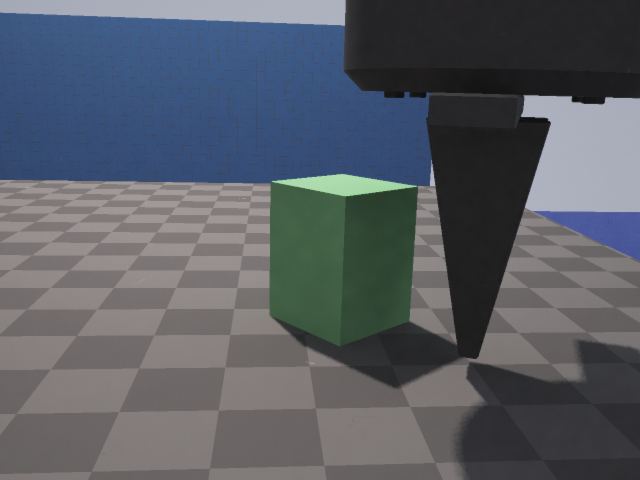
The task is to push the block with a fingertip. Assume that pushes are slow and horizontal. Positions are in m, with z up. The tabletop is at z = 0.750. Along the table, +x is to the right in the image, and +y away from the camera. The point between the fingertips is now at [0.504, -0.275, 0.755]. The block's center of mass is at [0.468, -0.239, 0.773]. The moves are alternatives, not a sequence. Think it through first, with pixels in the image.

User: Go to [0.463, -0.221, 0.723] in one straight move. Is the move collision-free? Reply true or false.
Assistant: Path of the gripper's tip: [469, 350] to [322, 367]
Height above the table: 0.005 m to -0.027 m
After 0.012 m, a finger hits the table at [447, 355].
Answer: false

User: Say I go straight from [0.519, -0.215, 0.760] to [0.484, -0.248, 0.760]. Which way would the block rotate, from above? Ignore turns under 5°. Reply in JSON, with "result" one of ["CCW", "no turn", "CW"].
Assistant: Center of mass: [341, 252]
Path: [472, 274] to [390, 300]
Looking along the push, its line passes 0.017 m left of the center of mass.
Pushing on the left turns it clockwise.
Answer: {"result": "CW"}

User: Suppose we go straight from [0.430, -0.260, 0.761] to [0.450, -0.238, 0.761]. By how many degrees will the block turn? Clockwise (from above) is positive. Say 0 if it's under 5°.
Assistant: Center of mass: [341, 252]
Path: [221, 304] to [288, 284]
Looking along the push, its line passes 0.014 m left of the center of mass.
Pushing on the left turns it clockwise.
Answer: 34

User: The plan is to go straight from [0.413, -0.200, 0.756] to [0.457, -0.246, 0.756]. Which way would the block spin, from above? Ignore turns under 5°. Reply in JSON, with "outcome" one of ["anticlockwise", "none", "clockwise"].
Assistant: Center of mass: [341, 252]
Path: [202, 266] to [307, 309]
Looking along the push, its line passes 0.013 m right of the center of mass.
Pushing on the right turns it counterclockwise.
Answer: {"outcome": "anticlockwise"}

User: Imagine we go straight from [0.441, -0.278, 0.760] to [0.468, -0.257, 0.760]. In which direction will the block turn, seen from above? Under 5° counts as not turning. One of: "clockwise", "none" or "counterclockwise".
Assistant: Center of mass: [341, 252]
Path: [249, 330] to [342, 307]
Looking along the push, its line passes 0.014 m right of the center of mass.
Pushing on the right turns it counterclockwise.
Answer: counterclockwise

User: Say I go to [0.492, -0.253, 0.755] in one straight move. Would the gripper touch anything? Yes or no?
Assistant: Path of the gripper's tip: [469, 350] to [415, 321]
Height above the table: 0.005 m to 0.005 m
After 0.019 m, a finger hits the block at [413, 187].
Answer: Yes

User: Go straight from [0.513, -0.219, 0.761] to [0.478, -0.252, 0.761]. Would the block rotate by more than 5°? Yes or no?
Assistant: Center of mass: [341, 252]
Path: [458, 273] to [374, 300]
Looking along the push, its line passes 0.016 m left of the center of mass.
Pushing on the left turns it clockwise.
Answer: Yes

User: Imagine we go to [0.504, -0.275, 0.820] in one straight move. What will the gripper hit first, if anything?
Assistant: Path of the gripper's tip: [469, 350] to [490, 120]
Height above the table: 0.005 m to 0.070 m
Nothing is in the way.
Answer: Nothing
